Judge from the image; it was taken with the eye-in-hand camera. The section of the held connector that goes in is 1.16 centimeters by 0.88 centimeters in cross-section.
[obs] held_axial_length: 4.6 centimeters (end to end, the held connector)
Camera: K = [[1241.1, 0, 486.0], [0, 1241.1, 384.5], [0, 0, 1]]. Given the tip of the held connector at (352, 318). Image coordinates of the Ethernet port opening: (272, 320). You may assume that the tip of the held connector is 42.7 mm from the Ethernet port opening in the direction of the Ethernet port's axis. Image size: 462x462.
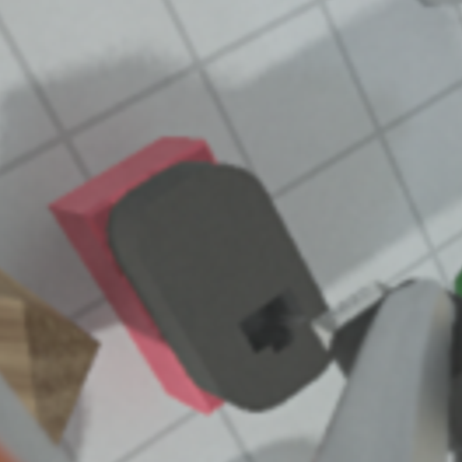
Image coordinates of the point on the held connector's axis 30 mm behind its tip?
(435, 363)

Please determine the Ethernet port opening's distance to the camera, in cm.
23.0 cm

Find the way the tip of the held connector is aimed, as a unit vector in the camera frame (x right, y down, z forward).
[-0.45, -0.24, 0.86]

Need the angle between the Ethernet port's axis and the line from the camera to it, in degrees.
26 deg

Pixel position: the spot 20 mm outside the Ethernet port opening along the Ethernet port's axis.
(323, 337)

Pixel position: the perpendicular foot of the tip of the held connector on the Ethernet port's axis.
(391, 360)

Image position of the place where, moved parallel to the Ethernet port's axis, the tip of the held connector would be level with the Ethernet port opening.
(237, 284)

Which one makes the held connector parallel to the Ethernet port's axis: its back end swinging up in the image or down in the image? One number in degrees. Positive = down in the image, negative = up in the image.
-5

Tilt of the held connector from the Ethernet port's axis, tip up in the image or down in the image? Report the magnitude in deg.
up, 5 deg

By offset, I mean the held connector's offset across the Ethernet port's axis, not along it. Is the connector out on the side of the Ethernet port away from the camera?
No

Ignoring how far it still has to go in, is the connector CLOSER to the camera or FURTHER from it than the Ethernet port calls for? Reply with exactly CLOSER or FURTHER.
CLOSER

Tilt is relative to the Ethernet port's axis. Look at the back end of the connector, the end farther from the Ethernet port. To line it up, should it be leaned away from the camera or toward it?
Away

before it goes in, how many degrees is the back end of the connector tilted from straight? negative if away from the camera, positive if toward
+6°
